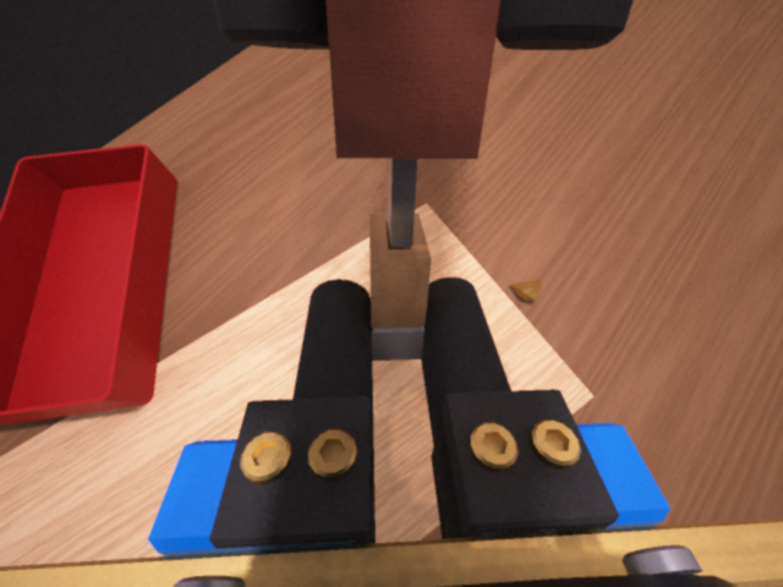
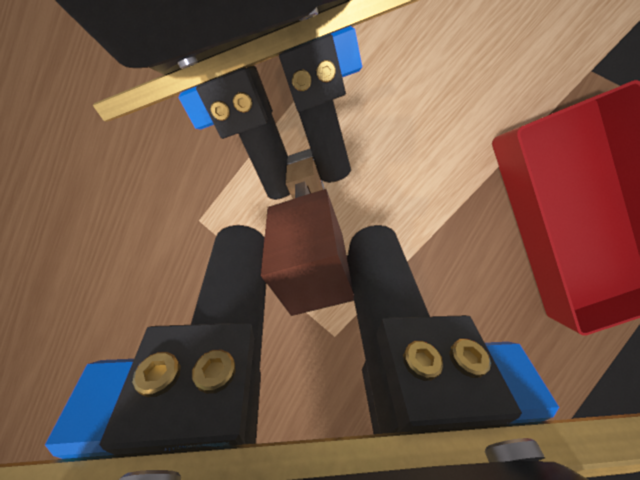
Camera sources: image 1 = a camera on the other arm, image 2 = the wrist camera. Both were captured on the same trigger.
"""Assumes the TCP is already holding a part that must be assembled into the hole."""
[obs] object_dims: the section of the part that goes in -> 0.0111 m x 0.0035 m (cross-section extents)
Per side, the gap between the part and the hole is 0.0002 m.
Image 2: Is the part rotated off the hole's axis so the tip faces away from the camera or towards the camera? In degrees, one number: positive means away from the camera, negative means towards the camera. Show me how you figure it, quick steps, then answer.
If it were straight, the part would be seen about 30° from end-on
It's seen about 34° from end-on
Its tail end leans 34 - 30 = 4° away from the camera, so its tip points towards the camera
So: -4
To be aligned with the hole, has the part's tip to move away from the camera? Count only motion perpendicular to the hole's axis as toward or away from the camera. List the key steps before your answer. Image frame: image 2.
Image 2: tip at (305, 194), hole at (308, 200)
Image 1: tip at (398, 234), hole at (397, 234)
Let g be the gap along the axis, d the offset away from image 2's camera, and s the offset to the right in image 2
s ≈ -1.0 mm
In image 2 it looks -2.0 mm out along the axis: 0.51 g + 0.86 d + 0.01 s = -2.0
In image 1 it looks -0.1 mm out along the axis: 0.89 g + 0.45 d + 0.1 s = -0.1
Solving: g = 1.7 mm, d = -3.3 mm
So: yes
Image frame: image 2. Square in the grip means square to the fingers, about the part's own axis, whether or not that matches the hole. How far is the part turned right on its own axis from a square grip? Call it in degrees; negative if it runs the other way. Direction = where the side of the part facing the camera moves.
-21
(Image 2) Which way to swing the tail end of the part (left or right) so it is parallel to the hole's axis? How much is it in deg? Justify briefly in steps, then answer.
Tip at (305, 194)
30 mm back along its center line: (309, 257)
If it were straight, that would be at (307, 251)
The difference has a component of 1.8 px right
At about 3.73 px/mm, that's 1.8 / 3.73 = 0.5 mm
Its tail end leans asin(0.5 / 30) = 1° that way, so its tip points left
So: left, 1 degree
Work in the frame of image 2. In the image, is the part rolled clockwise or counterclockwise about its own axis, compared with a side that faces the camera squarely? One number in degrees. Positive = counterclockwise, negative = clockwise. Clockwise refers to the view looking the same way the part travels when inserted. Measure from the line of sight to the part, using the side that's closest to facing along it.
16
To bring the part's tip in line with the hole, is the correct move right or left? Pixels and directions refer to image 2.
right
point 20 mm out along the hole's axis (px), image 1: (400, 113)
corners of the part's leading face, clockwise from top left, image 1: (387, 223), (405, 223), (411, 247), (391, 247)
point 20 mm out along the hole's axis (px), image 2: (310, 234)
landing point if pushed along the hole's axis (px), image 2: (305, 192)
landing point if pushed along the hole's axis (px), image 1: (398, 243)
